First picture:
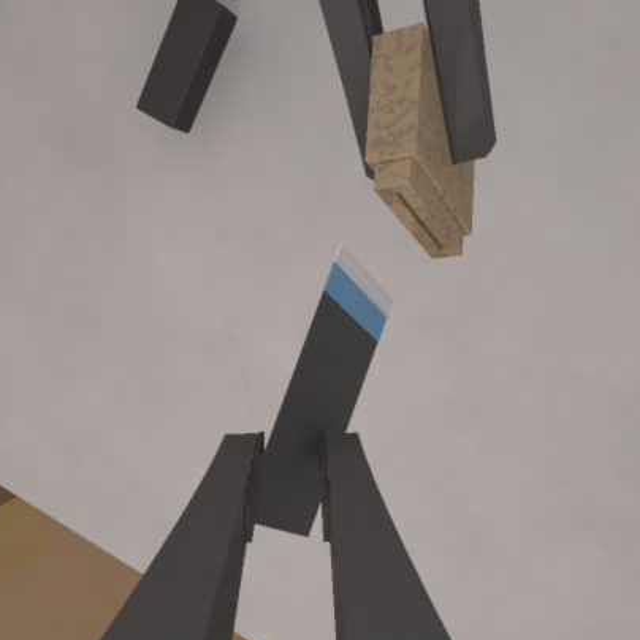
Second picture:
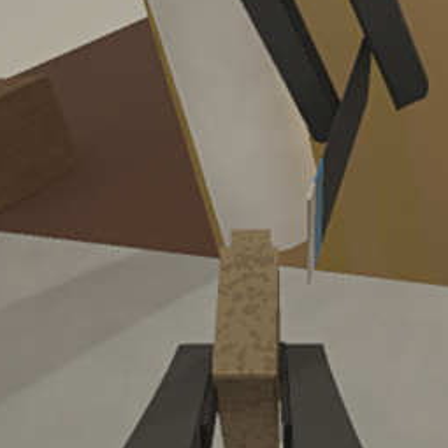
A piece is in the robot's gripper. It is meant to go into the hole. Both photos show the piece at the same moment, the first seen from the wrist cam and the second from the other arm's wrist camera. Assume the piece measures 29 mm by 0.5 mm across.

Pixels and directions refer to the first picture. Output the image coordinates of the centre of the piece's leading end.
(368, 274)
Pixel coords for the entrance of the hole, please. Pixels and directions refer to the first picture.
(422, 225)
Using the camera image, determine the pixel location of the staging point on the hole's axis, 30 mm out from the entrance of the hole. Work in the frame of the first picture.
(414, 367)
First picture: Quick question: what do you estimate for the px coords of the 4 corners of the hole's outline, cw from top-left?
(394, 195), (400, 194), (445, 251), (440, 252)
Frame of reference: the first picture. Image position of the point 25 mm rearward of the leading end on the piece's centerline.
(328, 385)
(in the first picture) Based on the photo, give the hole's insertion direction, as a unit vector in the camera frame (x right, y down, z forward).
[0.08, -0.99, 0.15]
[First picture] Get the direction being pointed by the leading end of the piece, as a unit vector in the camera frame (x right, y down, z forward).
[0.34, -0.94, 0.08]
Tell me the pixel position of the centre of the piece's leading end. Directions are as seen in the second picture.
(308, 245)
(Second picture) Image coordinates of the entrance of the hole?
(254, 289)
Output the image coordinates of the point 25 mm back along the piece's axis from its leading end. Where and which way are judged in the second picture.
(338, 153)
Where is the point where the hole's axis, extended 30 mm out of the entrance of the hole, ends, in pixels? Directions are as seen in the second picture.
(259, 179)
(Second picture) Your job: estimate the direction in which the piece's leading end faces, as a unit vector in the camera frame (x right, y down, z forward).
[-0.29, 0.84, -0.46]
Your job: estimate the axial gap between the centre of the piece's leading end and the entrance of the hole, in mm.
9.9
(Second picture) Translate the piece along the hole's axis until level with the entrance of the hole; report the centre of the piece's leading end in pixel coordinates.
(308, 284)
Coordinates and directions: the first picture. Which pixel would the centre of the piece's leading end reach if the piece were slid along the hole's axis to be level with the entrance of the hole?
(371, 229)
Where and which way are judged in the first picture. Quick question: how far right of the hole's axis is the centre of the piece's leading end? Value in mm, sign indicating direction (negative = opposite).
-10.4
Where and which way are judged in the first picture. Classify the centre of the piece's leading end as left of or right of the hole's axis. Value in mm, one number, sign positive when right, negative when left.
-10.4
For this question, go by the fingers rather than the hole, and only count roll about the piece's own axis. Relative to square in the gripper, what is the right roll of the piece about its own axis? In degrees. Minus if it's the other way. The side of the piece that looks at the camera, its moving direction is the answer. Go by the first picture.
-28
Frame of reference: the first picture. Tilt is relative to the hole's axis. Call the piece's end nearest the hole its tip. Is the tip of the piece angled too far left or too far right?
Too far right
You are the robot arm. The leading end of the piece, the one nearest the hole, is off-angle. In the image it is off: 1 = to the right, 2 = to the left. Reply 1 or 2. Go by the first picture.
1
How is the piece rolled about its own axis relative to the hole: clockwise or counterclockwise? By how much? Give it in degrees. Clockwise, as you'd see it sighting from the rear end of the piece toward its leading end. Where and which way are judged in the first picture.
0°
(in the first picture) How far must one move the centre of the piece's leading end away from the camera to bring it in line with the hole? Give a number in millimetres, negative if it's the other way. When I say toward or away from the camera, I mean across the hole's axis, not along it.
-2.4
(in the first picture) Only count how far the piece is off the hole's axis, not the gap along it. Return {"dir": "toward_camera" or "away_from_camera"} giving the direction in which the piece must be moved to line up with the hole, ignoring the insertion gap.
{"dir": "toward_camera"}
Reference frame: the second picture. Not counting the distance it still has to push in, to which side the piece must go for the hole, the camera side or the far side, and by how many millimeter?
To the far side, 1.9 mm.
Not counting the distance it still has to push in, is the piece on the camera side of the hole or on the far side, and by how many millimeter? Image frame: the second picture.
On the camera side, 1.9 mm.
